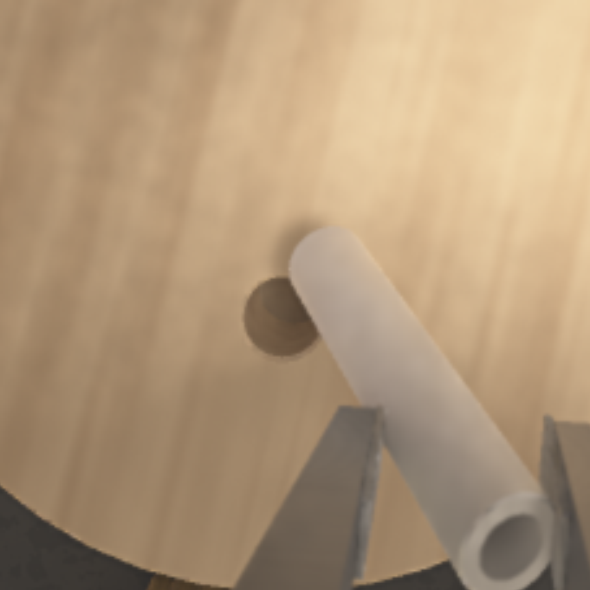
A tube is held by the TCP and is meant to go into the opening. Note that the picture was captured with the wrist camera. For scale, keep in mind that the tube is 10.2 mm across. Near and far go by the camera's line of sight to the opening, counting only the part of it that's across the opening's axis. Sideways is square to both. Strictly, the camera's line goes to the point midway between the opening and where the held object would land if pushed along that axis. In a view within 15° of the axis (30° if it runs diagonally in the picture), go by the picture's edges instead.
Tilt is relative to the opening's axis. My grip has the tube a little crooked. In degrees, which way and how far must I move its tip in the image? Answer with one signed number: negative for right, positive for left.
-25°

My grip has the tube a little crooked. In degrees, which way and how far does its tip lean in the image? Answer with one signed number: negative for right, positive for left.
25°

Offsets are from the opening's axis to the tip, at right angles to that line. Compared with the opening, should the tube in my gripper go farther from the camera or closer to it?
It should go farther from the camera.

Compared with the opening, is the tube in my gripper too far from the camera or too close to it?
It's too close to the camera.

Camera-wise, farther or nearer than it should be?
Nearer

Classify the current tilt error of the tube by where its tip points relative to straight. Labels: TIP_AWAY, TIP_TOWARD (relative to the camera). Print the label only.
TIP_TOWARD

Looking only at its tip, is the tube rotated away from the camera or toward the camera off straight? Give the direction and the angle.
Toward the camera, 3°

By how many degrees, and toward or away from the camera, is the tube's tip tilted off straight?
3 degrees, toward the camera.

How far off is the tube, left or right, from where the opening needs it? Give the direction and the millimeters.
2.9 mm right
